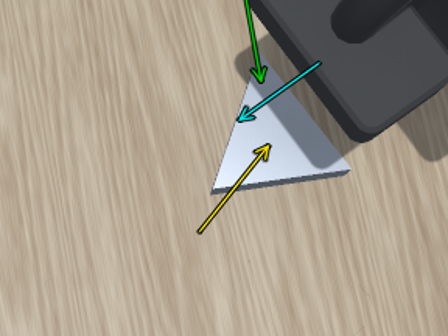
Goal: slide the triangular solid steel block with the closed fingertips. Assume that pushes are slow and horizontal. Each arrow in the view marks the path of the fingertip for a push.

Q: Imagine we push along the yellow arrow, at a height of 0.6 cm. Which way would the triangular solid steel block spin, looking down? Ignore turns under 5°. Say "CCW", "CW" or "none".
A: CW
